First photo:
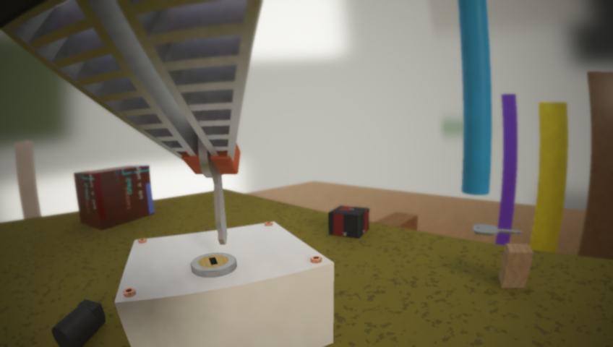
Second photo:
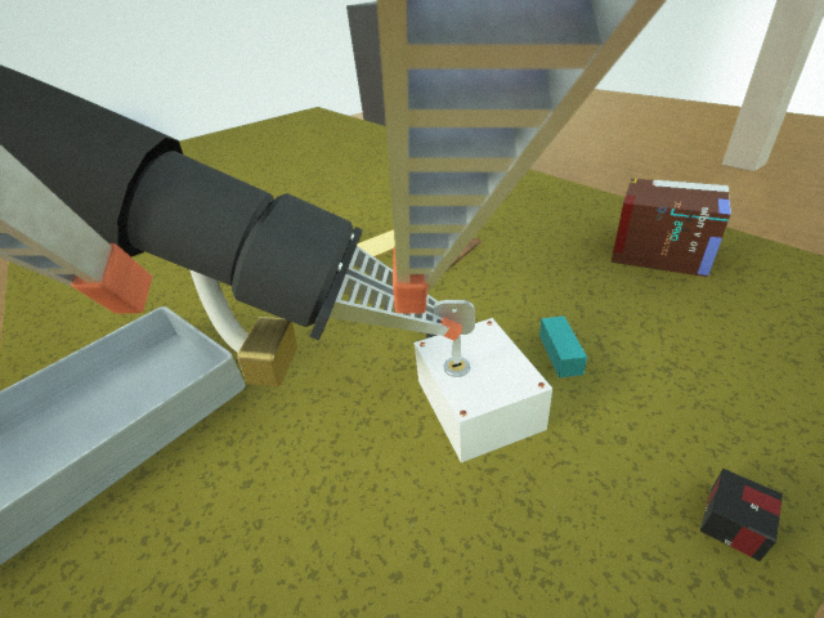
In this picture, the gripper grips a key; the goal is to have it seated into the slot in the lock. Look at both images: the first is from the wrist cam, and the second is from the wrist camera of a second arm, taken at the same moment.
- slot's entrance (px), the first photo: (213,261)
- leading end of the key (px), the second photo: (456,362)
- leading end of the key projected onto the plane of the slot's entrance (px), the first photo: (225,261)
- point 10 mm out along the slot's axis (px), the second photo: (456,355)
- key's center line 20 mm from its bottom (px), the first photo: (218,196)
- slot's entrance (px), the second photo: (456,365)
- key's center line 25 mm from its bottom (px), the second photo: (455,336)
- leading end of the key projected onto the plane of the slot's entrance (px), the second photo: (457,370)

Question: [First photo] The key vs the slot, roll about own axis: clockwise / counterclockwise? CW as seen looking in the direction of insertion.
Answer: clockwise
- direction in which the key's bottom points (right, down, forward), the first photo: [0.04, 0.99, 0.12]
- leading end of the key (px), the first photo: (223,243)
